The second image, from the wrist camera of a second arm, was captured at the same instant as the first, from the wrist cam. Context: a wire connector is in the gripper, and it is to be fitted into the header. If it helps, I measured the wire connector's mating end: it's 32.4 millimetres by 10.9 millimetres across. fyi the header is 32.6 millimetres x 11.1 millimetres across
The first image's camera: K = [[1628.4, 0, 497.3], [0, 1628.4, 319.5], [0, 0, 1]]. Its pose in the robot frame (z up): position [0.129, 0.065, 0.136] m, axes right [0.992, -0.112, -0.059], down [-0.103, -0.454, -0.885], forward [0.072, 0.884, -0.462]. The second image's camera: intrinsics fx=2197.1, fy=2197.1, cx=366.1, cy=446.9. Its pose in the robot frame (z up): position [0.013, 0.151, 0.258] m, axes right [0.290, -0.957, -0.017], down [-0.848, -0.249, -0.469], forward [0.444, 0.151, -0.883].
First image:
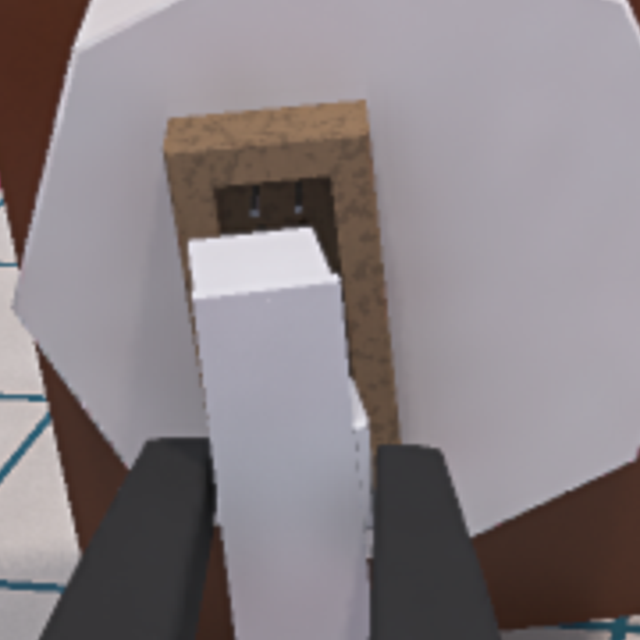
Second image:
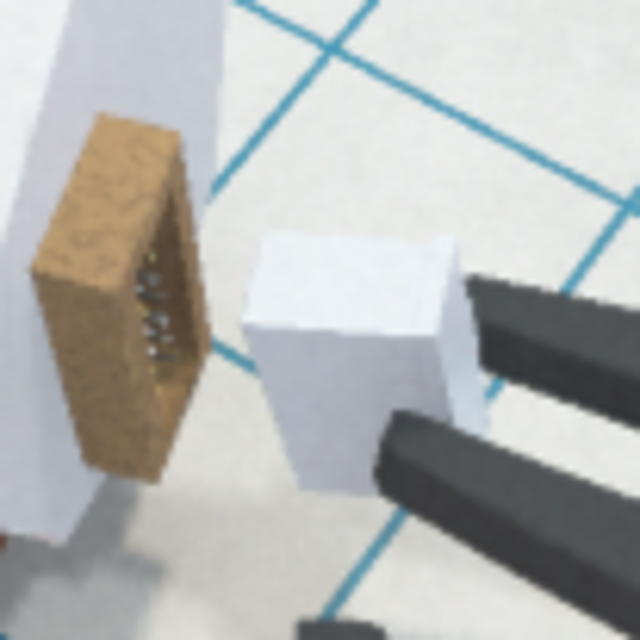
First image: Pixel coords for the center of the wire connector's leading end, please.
[268, 402]

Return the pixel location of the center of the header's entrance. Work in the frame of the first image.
[292, 333]

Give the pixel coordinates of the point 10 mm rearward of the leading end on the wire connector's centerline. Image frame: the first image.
[278, 444]

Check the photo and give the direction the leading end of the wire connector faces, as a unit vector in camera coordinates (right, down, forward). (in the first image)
[-0.21, -0.31, 0.93]

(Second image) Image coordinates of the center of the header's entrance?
[169, 319]

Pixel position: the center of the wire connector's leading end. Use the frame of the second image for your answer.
[280, 367]

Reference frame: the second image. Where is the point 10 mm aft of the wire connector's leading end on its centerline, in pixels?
[374, 374]

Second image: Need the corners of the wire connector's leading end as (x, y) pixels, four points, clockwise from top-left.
[261, 231], [316, 405], [297, 490], [238, 323]

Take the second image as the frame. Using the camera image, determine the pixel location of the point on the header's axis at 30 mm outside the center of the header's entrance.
[445, 389]

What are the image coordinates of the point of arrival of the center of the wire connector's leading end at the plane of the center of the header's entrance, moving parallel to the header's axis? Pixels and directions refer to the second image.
[163, 337]

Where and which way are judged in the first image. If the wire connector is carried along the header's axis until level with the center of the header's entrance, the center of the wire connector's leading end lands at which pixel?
[270, 337]

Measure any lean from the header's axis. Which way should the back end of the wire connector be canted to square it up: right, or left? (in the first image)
It should be canted left.

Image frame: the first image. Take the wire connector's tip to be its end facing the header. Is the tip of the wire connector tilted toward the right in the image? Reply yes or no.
no

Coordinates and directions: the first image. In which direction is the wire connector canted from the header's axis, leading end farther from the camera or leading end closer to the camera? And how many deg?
9 degrees farther

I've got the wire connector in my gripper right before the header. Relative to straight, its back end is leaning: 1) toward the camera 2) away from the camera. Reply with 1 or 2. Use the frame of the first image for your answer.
1

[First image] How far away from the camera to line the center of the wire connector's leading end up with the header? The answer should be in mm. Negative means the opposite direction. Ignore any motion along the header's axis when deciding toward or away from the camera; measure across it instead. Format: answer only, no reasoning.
-0.4

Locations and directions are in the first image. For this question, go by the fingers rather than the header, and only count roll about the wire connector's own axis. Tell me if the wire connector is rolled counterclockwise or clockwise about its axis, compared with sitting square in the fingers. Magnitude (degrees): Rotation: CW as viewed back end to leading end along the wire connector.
7 degrees counterclockwise

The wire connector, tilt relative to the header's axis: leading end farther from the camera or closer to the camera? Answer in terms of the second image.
Farther

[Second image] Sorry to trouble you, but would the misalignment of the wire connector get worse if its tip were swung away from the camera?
Yes

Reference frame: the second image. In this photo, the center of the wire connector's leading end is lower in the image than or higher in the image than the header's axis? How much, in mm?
2.0 mm lower

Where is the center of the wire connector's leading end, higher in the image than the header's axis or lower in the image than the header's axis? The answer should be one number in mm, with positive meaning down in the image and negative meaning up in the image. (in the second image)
2.0
